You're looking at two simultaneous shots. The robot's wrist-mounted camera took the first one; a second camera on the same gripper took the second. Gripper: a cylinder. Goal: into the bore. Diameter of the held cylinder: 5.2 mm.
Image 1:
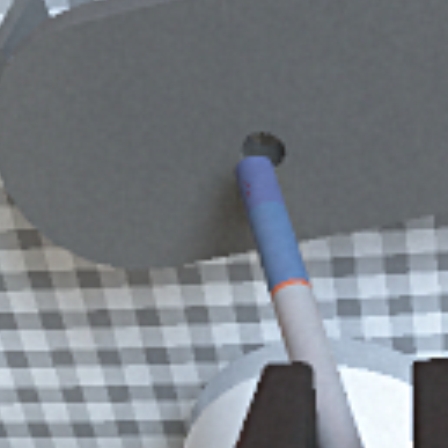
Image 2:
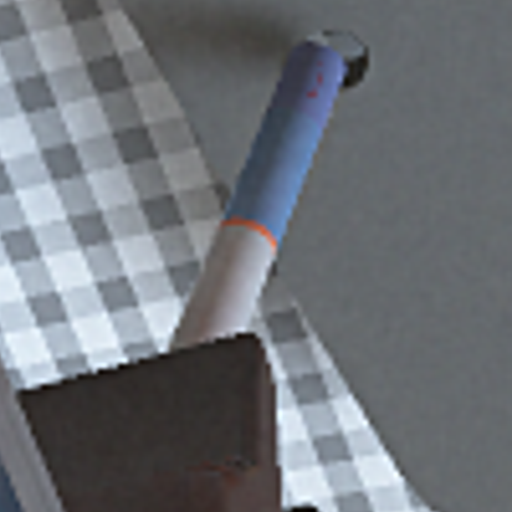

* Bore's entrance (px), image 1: (263,152)
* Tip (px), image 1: (253,170)
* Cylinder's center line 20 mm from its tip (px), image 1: (288,283)
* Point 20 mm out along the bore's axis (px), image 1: (248,238)
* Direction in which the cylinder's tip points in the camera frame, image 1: [-0.28, -0.65, 0.70]
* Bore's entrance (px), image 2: (334,60)
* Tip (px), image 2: (317,63)
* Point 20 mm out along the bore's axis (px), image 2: (308,159)
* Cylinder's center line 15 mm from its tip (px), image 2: (269,183)
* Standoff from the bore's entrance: 3 mm
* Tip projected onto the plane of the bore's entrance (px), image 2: (320,51)
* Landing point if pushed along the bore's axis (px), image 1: (255,159)
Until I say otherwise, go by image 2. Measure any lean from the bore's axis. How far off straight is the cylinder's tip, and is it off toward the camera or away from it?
21°, toward the camera
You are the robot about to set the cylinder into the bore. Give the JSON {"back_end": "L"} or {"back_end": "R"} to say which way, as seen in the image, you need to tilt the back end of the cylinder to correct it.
{"back_end": "R"}
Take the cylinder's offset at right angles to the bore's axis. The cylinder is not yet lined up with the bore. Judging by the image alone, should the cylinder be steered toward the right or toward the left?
Toward the right
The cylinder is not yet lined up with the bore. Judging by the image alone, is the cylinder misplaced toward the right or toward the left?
Toward the left
